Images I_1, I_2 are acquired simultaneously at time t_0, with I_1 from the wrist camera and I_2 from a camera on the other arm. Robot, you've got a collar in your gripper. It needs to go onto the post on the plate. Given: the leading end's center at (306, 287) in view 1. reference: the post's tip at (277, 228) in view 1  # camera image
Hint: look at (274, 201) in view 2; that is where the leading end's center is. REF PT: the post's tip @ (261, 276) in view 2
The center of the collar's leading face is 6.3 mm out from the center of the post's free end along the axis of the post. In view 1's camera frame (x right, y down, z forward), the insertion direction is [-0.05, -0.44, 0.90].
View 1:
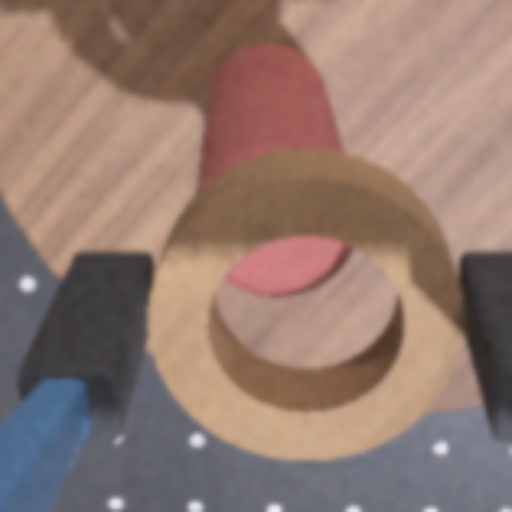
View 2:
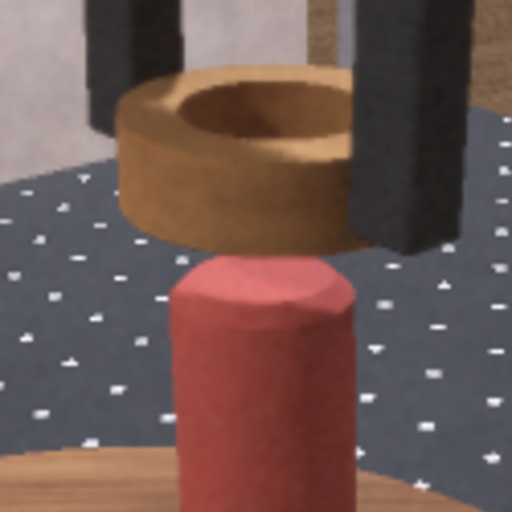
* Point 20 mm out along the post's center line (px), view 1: (283, 303)
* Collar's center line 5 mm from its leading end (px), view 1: (306, 307)
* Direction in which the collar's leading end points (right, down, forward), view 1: [0.00, -0.44, 0.90]
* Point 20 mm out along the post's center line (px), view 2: (255, 83)
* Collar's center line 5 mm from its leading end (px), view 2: (275, 154)
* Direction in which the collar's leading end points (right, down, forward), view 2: [-0.01, 0.88, 0.47]
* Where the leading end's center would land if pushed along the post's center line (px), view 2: (276, 258)
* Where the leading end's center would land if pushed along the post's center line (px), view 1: (303, 265)
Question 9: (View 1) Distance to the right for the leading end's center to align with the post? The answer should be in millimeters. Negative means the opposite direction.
-2
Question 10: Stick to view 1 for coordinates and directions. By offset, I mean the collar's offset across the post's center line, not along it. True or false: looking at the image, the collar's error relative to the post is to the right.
True
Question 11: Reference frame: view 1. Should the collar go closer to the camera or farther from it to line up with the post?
Closer
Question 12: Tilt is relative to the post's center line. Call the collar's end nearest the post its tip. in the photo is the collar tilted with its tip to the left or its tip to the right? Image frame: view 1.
right
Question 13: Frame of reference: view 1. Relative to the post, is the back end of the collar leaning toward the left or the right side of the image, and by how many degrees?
Toward the left side, 3 degrees
